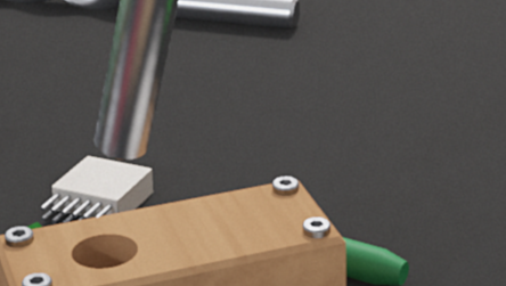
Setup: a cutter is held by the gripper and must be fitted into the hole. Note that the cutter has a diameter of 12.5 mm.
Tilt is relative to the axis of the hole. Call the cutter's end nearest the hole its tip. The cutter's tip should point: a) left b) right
b

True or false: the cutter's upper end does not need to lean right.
true

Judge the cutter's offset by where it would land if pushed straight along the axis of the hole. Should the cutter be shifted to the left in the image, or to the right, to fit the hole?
It should be shifted to the left.

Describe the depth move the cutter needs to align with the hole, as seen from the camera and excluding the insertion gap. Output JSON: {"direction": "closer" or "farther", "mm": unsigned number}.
{"direction": "closer", "mm": 2}

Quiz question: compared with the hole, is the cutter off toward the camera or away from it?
Away from it

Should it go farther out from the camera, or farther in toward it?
Farther in toward the camera, 2 mm.

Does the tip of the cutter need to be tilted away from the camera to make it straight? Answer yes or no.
no

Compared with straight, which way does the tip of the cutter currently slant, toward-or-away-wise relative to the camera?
Away from the camera

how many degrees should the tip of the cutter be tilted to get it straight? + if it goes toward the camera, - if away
+9°
